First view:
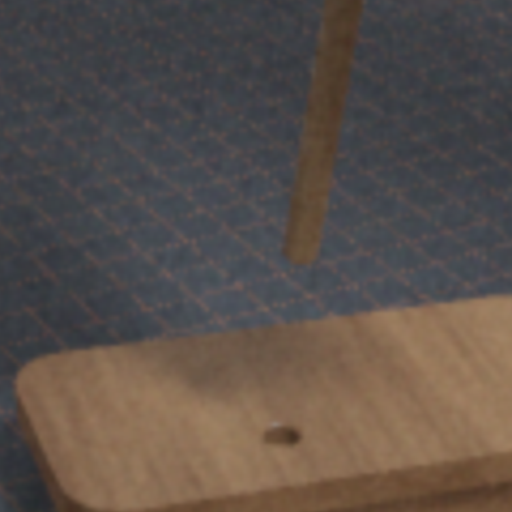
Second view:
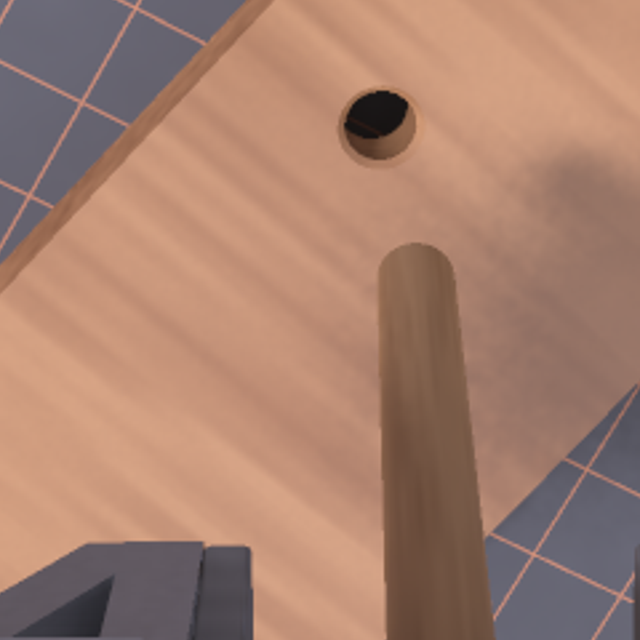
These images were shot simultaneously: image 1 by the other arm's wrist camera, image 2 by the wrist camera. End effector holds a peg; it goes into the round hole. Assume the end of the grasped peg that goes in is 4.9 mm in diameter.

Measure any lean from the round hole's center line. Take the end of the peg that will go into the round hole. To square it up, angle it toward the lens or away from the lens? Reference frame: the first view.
Toward the lens

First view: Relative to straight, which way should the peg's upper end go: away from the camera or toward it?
Its upper end should go away from the camera.

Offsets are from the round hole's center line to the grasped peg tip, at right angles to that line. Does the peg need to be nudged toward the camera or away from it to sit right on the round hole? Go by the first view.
Away from it

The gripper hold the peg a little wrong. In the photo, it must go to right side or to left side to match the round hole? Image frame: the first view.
Left side

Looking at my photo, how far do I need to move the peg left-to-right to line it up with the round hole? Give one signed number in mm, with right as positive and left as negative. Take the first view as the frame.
-1.2 mm

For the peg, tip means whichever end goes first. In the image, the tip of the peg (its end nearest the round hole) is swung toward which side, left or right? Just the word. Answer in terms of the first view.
left

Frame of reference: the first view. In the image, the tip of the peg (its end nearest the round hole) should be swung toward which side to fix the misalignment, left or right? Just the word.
right
